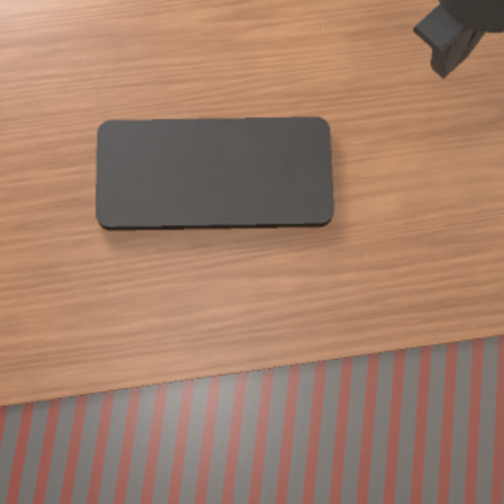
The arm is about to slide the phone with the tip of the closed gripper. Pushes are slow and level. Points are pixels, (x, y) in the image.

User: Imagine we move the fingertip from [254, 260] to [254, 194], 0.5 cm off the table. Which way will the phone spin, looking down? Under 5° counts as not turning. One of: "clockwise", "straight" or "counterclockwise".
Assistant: counterclockwise

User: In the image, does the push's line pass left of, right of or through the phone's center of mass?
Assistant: Right of it

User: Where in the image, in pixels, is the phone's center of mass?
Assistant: [214, 173]

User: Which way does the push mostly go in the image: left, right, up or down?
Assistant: up
